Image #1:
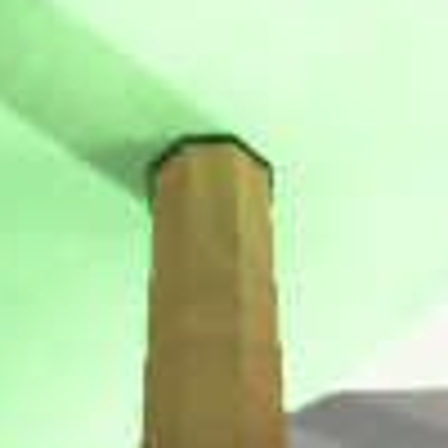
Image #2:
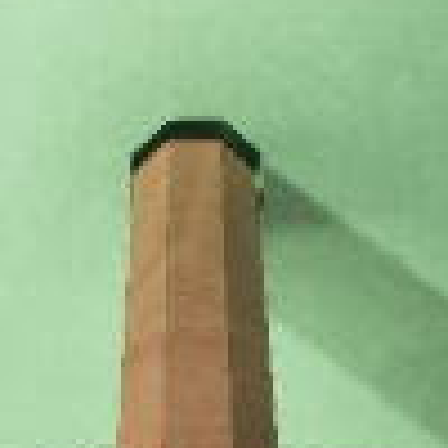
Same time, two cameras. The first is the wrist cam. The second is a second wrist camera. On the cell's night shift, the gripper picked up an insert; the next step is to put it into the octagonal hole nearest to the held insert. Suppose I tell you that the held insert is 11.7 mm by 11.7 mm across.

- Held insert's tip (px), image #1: (212, 195)
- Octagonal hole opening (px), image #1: (209, 189)
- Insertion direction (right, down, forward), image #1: [0.00, -0.32, 0.95]
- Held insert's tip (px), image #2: (194, 196)
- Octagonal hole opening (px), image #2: (197, 181)
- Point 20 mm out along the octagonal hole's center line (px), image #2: (198, 282)
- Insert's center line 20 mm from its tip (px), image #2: (195, 300)
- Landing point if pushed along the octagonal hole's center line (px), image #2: (194, 186)
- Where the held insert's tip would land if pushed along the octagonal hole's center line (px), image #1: (211, 185)

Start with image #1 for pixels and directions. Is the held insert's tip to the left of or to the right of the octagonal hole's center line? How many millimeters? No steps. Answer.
0 mm
